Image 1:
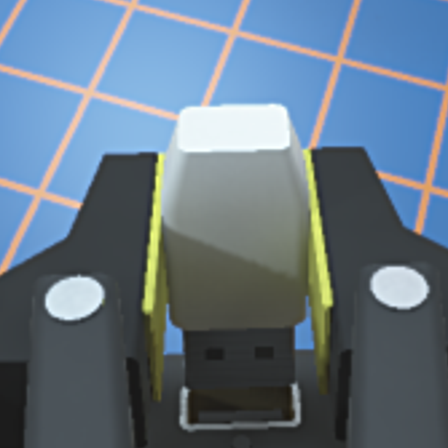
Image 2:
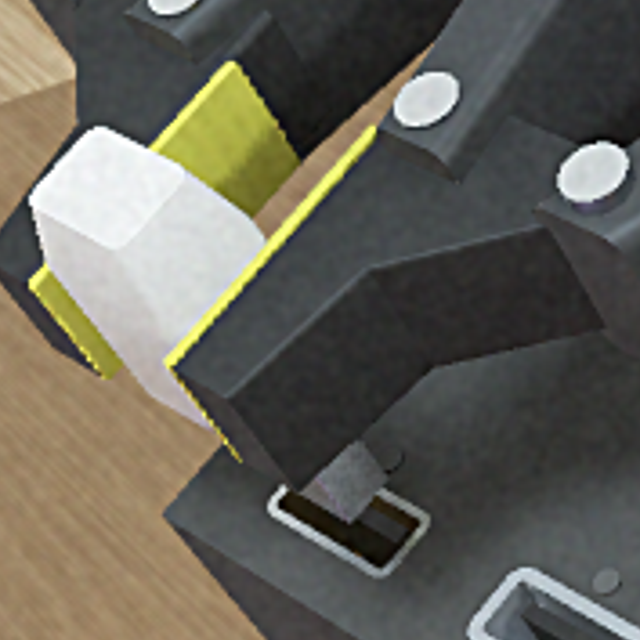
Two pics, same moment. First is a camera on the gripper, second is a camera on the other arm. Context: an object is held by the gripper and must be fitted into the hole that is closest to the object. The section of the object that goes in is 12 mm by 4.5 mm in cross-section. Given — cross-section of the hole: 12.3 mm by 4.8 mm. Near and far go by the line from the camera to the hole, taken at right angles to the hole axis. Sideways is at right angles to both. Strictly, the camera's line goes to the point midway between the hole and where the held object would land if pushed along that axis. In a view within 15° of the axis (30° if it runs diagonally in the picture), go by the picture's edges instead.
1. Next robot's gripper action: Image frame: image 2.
It's lined up and straight, so slide it straight in.
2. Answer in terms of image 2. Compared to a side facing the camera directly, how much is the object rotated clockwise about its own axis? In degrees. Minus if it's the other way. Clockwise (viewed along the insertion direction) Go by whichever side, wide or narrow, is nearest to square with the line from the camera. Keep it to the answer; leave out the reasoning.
-17.3
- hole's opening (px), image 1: [240, 404]
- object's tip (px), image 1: [239, 372]
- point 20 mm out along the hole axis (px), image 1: [238, 277]
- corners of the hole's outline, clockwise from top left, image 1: [187, 389], [292, 385], [295, 421], [186, 425]
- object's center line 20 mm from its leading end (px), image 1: [236, 237]
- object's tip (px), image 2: [317, 470]
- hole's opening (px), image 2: [347, 514]
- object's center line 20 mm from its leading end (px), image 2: [198, 310]
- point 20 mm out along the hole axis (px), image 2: [232, 360]
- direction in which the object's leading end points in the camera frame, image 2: [0.40, 0.58, 0.71]
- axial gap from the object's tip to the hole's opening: 5.7 mm
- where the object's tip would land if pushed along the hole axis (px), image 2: [349, 512]
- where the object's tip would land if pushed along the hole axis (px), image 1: [240, 405]
